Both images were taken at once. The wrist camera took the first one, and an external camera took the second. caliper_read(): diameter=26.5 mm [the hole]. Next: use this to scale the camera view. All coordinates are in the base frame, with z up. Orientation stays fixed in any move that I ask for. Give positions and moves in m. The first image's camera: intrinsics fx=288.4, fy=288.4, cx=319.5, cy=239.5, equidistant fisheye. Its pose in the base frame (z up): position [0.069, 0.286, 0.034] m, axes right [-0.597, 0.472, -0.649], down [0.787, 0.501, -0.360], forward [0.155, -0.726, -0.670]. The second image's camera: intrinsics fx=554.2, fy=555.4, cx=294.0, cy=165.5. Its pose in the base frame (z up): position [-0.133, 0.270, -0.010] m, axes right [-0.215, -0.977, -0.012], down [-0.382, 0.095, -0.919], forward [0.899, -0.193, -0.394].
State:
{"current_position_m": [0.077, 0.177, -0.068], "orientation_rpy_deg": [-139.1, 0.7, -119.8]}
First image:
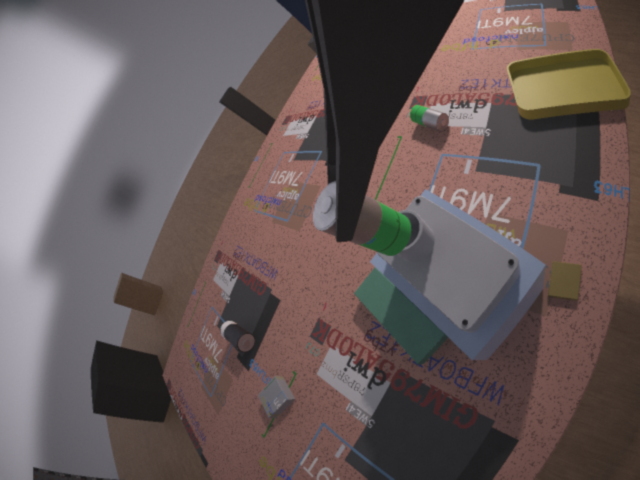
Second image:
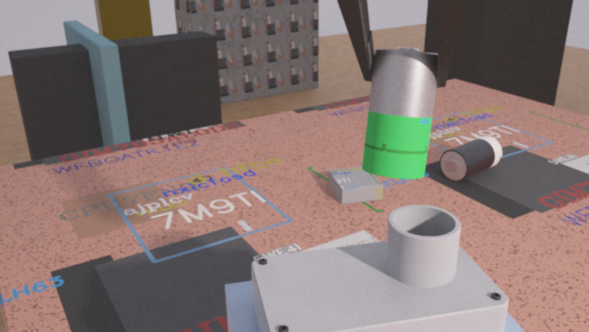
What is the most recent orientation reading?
[-139.1, 0.7, -119.8]
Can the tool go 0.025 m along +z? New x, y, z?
[0.077, 0.177, -0.043]
